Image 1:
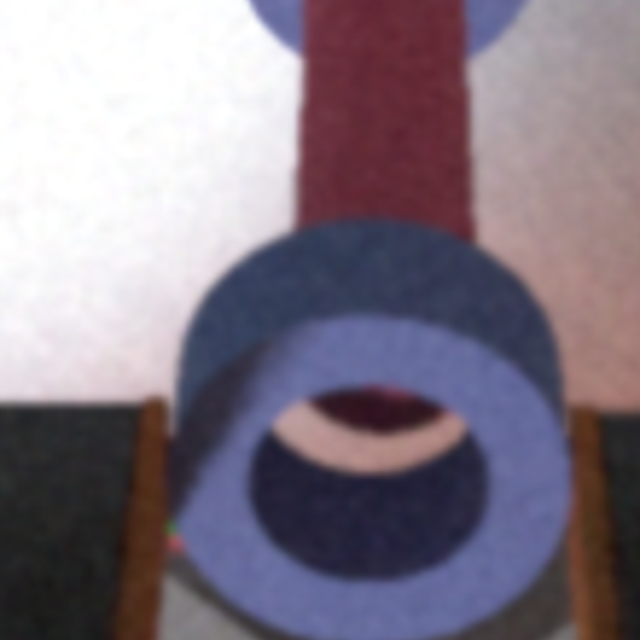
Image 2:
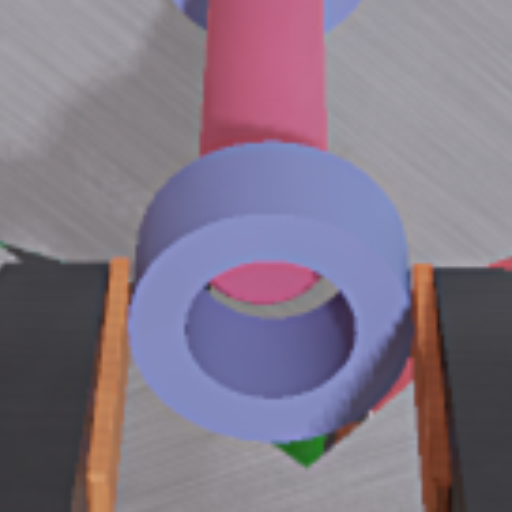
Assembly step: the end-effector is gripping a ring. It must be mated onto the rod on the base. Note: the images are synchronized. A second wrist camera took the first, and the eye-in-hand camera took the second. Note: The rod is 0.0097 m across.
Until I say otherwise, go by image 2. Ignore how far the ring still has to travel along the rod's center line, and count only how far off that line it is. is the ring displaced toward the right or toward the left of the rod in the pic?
toward the right
